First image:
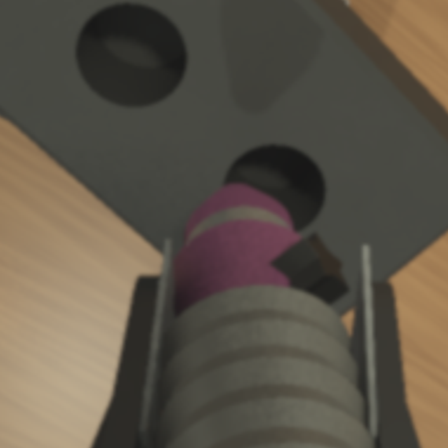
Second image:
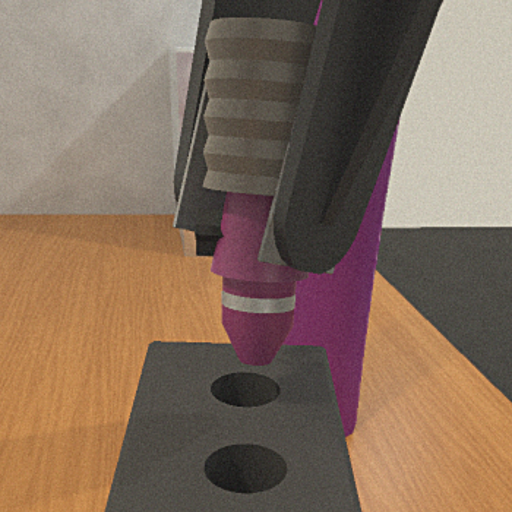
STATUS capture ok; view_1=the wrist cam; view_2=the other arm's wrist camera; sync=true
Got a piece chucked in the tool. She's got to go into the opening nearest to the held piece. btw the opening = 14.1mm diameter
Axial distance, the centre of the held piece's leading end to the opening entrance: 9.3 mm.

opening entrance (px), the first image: [274, 191]
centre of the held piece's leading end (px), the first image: [235, 203]
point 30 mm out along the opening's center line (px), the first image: [272, 307]
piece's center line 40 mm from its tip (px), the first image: [262, 434]
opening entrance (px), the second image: [245, 388]
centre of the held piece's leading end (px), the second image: [255, 360]
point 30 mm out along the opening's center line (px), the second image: [249, 241]
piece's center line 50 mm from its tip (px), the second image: [270, 56]
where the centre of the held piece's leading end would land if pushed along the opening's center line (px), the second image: [254, 403]
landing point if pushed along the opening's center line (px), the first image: [237, 173]

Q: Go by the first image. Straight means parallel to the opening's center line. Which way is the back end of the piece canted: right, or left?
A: It's canted right.

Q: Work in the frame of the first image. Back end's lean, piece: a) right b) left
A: a

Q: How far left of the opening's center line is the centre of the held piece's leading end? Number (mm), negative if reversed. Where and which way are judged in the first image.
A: 5

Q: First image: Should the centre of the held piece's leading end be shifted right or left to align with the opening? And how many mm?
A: right, 5 mm

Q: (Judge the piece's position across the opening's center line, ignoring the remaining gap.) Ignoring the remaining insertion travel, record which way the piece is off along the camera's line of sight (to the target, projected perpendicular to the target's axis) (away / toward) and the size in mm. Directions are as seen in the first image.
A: Toward, 3 mm

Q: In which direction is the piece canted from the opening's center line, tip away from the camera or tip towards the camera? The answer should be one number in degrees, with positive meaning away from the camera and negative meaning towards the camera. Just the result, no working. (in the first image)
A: -8

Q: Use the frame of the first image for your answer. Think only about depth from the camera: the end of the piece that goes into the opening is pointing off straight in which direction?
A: Toward the camera

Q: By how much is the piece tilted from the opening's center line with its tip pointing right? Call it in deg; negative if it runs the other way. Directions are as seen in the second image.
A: -1
